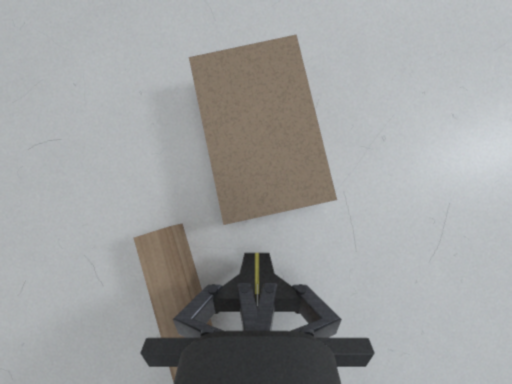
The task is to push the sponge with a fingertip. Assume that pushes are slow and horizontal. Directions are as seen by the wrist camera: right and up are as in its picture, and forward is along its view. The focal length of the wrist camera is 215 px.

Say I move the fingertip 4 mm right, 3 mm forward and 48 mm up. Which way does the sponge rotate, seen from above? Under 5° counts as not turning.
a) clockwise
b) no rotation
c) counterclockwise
b

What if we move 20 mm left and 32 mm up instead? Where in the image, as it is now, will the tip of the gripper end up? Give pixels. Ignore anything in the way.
(223, 204)

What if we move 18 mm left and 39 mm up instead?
(227, 193)

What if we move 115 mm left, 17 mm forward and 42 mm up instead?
(84, 189)
